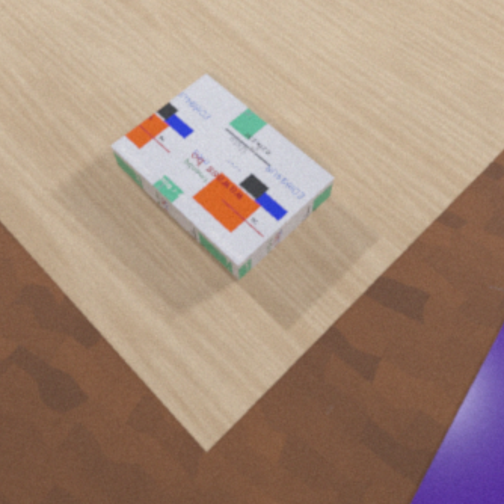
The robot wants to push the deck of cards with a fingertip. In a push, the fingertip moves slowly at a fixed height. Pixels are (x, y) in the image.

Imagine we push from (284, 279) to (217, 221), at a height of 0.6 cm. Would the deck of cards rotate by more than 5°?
Yes
